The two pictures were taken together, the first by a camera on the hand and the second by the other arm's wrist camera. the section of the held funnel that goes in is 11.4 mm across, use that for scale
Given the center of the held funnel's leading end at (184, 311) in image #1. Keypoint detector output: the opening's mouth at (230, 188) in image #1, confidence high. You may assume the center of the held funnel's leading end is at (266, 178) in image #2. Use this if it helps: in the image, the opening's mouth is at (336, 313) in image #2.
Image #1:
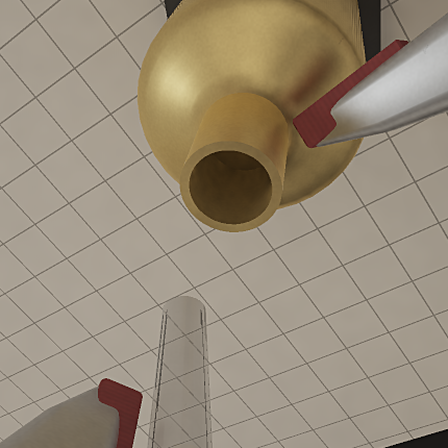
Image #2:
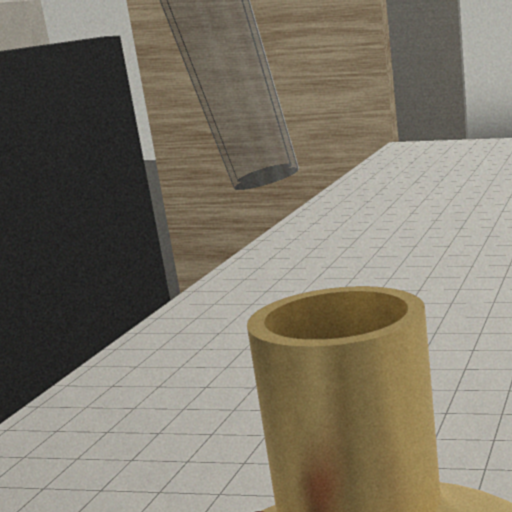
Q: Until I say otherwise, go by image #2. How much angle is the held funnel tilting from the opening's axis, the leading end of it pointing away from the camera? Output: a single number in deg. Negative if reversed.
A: 0

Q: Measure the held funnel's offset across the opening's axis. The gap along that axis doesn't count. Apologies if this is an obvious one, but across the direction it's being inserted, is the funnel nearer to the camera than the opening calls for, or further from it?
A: further

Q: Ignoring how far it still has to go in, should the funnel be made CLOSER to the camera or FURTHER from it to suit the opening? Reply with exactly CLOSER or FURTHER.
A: CLOSER
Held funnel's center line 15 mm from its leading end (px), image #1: (182, 367)
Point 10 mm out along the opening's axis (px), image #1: (223, 214)
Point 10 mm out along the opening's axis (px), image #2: (326, 231)
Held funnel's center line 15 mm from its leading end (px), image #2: (228, 66)
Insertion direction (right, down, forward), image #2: [0.06, 0.92, 0.38]
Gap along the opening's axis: 12.3 mm
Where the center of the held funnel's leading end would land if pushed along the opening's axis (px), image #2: (279, 266)
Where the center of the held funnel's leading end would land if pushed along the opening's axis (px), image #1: (194, 276)

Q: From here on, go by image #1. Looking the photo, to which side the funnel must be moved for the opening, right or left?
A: Right

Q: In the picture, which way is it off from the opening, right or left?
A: left

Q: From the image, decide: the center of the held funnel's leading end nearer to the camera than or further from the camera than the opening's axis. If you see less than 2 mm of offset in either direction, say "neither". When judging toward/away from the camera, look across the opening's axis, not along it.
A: Further

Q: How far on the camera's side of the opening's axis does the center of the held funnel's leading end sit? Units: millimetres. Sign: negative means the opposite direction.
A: -24.1
